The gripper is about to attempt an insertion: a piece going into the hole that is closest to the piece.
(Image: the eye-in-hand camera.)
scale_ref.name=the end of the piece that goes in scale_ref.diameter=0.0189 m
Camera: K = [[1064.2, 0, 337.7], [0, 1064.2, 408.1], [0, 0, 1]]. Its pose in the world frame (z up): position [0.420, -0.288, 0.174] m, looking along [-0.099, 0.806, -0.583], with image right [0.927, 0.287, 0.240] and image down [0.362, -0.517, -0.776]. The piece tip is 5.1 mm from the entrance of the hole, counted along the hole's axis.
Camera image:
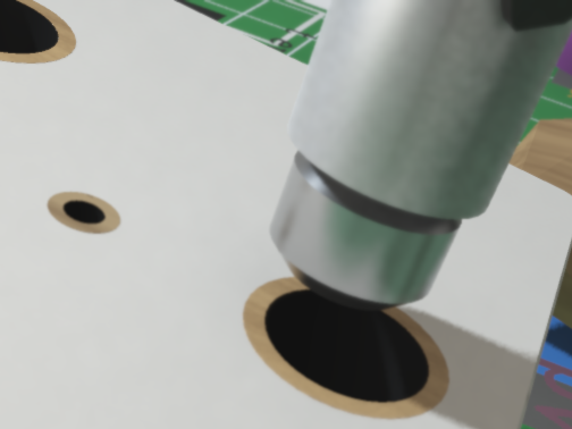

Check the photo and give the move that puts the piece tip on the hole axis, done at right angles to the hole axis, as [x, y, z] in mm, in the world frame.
[3.8, -3.8, -0.4]
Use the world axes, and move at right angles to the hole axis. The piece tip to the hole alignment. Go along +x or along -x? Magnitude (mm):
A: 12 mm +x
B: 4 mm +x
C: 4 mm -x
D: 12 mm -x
B
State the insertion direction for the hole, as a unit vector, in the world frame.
[-0.11, 0.00, -0.99]
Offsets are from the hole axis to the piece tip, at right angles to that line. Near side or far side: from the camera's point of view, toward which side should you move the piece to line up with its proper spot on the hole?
Near side
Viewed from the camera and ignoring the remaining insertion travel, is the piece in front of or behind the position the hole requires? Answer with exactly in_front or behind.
behind
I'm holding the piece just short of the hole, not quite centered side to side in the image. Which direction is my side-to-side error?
Leftward.
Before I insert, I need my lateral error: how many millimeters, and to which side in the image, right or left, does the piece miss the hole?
4 mm, left
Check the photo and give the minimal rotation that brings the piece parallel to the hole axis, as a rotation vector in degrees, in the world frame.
[4, 1, 0]
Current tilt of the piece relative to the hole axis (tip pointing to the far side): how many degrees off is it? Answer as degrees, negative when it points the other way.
-4
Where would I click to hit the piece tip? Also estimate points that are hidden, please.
[342, 276]
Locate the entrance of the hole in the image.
[348, 343]
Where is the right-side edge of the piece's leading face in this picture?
[397, 300]
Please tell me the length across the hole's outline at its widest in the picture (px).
175
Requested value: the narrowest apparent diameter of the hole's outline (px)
95
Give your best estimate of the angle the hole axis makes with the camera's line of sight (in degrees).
57
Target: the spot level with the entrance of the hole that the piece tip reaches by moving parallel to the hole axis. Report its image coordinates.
[327, 312]
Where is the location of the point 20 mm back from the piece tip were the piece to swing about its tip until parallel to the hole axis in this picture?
[412, 115]
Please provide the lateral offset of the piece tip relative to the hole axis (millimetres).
5
